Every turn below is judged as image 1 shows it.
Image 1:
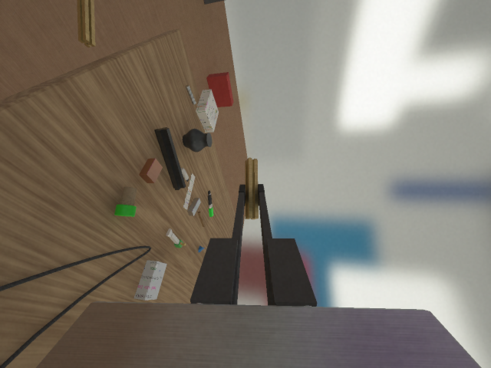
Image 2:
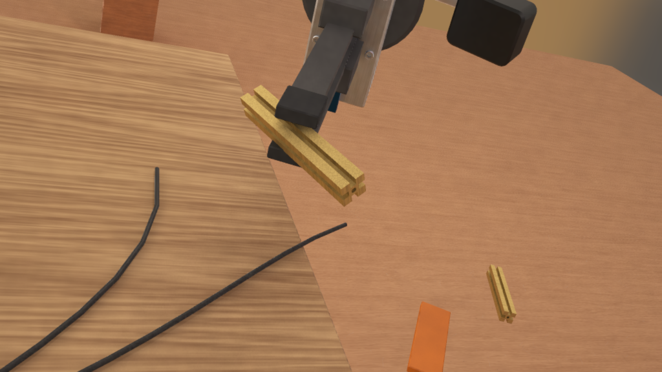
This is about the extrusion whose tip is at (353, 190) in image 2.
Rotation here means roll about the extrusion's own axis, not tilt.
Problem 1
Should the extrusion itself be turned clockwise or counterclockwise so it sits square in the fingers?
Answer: counterclockwise
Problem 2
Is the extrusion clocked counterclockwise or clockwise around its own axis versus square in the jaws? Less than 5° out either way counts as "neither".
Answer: clockwise
